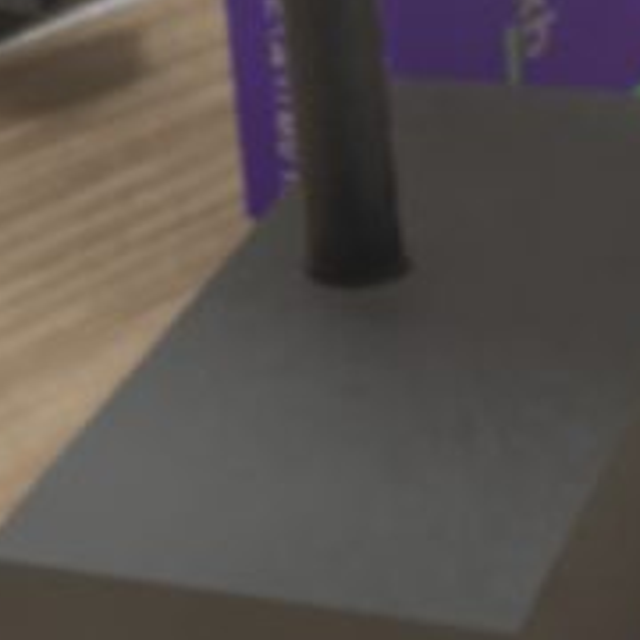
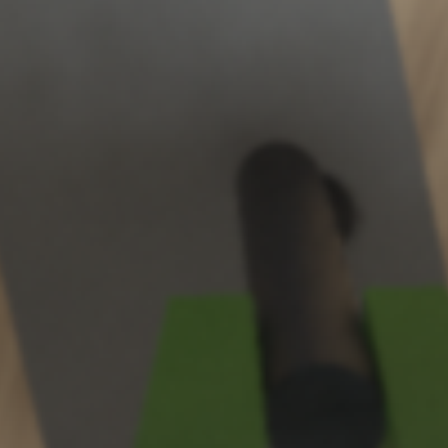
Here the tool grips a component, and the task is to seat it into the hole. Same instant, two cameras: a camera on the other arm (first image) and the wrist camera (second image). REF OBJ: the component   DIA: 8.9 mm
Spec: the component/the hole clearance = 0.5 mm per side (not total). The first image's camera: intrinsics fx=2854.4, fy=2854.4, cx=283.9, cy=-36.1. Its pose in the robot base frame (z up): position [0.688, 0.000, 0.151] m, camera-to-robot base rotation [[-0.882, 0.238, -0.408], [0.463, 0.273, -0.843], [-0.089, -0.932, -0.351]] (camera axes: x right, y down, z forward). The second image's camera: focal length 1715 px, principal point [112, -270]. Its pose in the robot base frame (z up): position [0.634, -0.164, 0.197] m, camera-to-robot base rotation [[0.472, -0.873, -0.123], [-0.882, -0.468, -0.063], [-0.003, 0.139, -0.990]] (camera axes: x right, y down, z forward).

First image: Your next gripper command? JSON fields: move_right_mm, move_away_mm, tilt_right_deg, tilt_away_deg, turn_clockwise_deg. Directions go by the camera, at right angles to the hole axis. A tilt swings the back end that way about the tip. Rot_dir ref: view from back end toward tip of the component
{"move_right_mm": 0.4, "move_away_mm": 6.6, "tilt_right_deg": 1, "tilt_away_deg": 4, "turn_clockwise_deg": 0}
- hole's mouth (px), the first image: [359, 260]
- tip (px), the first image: [354, 251]
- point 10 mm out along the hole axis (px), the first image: [350, 165]
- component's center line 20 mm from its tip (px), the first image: [334, 58]
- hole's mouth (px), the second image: [308, 219]
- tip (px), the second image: [279, 184]
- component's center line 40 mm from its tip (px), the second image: [312, 360]
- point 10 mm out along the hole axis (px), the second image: [320, 263]
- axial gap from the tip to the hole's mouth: 4.3 mm
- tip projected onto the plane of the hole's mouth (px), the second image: [275, 167]
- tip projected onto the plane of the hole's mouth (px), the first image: [358, 293]
